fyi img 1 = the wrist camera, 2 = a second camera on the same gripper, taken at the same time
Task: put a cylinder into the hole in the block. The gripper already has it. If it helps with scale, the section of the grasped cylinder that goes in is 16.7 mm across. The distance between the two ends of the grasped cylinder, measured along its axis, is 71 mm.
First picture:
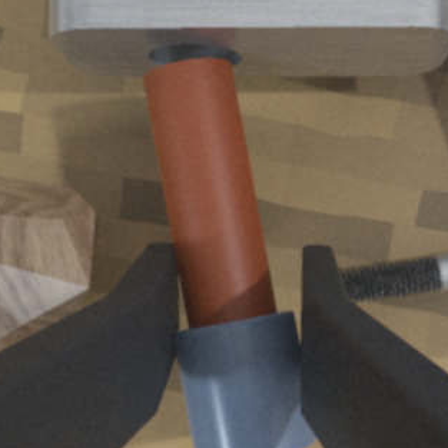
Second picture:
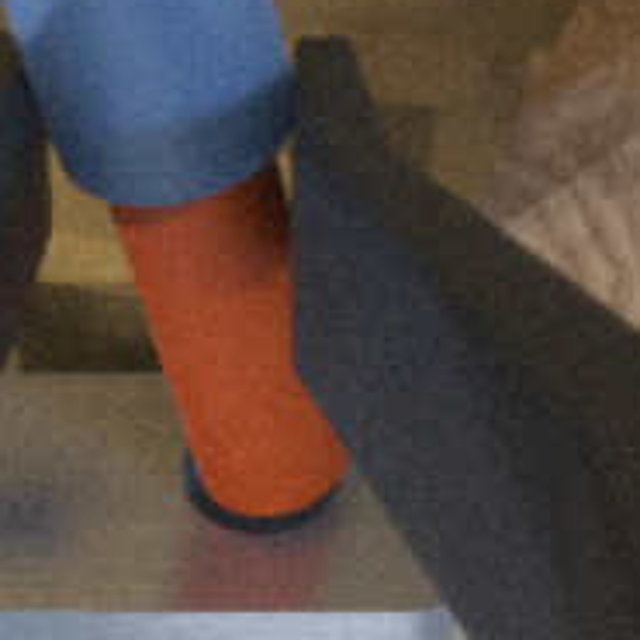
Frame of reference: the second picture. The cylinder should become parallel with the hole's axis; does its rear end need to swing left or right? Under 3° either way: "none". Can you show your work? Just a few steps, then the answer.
Tip at (273, 454)
50 mm back along its center line: (170, 102)
If it were straight, that would be at (266, 96)
The difference has a component of 96.9 px left
At about 10.95 px/mm, that's 96.9 / 10.95 = 8.8 mm
Its rear end leans asin(8.8 / 50) = 10° that way, so its tip points right
=> Right
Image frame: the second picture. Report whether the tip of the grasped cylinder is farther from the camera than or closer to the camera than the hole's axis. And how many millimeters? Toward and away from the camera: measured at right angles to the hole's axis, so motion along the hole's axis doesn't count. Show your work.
The second picture: tip at (273, 454), hole at (260, 469)
The first picture: tip at (187, 72), hole at (195, 58)
Let g be the gap along the axis, d the offset away from the second picture's camera, and s the offset to the right in the second picture
s ≈ 1.4 mm
In the second picture it looks 1.6 mm out along the axis: 0.64 g + 0.77 d = 1.6
In the first picture it looks 2.7 mm out along the axis: 0.96 g + 0.26 d + 0.04 s = 2.7
Solving: g = 2.8 mm, d = -0.3 mm
=> Closer, 0.3 mm
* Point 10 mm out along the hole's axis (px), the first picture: (195, 111)
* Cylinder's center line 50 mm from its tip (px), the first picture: (236, 336)
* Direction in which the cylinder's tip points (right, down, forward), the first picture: [-0.18, -0.98, 0.02]
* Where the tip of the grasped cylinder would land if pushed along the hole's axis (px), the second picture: (273, 470)
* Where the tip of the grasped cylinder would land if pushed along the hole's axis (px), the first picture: (187, 57)
